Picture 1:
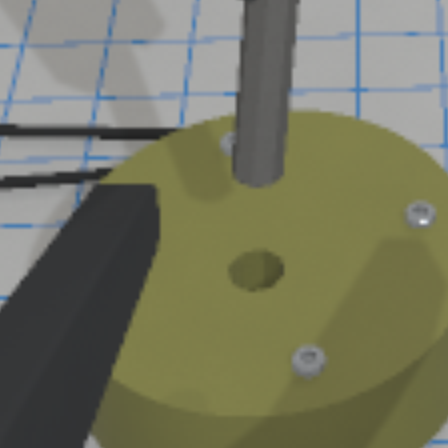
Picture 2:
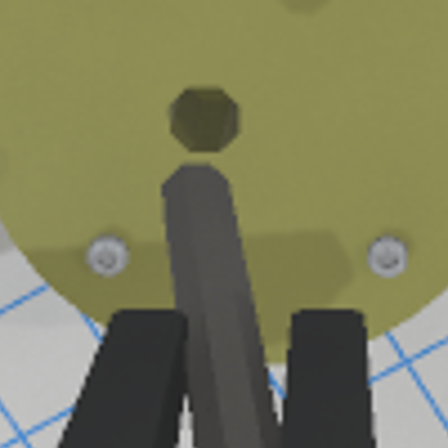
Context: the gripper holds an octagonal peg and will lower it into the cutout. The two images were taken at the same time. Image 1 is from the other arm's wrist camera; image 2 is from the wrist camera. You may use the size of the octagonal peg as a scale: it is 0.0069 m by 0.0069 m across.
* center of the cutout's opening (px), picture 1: (256,270)
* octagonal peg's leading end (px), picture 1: (256,173)
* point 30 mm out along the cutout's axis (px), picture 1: (244,116)
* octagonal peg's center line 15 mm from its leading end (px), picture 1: (264,85)
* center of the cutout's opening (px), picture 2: (204,119)
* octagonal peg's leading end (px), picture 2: (195,192)
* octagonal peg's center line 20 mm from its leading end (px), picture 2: (210,281)
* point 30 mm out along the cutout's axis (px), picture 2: (179,225)
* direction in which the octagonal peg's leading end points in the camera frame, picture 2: [-0.14, -0.27, 0.95]
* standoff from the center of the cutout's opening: 19.2 mm
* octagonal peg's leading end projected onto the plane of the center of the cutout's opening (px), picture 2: (210,127)
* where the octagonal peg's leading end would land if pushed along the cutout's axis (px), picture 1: (264,269)
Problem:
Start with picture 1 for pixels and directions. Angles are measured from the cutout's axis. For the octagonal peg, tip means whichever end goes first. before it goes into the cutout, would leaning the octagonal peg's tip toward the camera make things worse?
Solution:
yes
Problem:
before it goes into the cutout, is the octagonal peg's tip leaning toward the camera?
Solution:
yes
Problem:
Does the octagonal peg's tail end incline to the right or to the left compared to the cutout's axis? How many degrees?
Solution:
7.4° right
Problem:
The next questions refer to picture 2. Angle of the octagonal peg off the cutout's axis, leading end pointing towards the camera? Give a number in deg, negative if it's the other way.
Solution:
0.5
